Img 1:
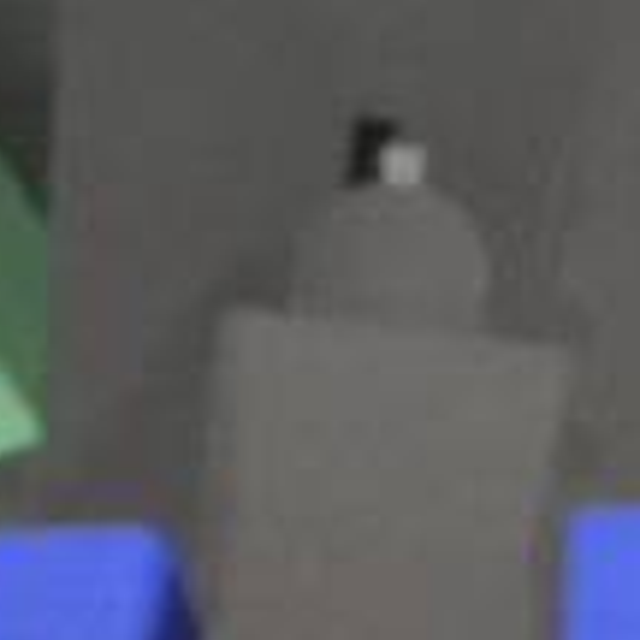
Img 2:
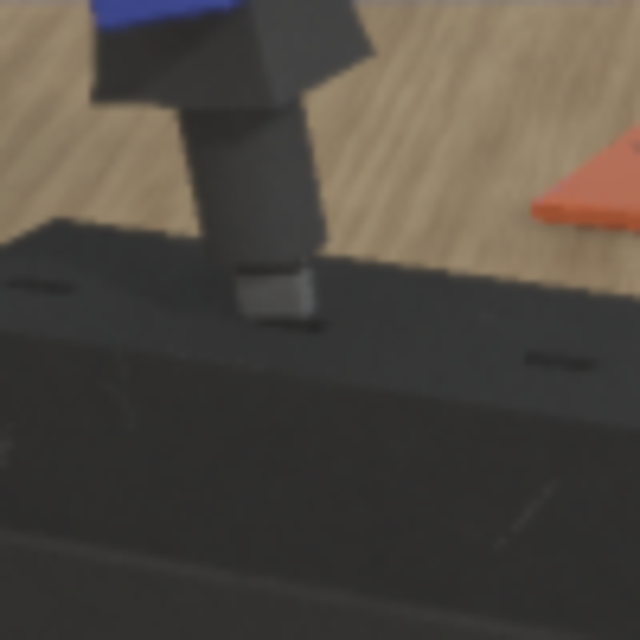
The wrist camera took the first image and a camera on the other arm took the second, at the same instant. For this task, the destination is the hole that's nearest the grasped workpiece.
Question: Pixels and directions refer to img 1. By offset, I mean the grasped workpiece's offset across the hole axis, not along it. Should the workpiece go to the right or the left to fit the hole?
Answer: It should go to the left.

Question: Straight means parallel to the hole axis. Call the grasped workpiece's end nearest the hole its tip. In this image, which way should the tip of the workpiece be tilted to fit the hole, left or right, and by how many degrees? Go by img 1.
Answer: Right, 2 degrees

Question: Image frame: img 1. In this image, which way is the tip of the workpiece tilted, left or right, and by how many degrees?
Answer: Left, 2 degrees

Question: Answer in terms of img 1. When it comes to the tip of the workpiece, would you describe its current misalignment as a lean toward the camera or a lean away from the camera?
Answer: Toward

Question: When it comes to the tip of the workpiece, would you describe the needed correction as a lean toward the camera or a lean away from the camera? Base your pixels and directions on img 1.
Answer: Away
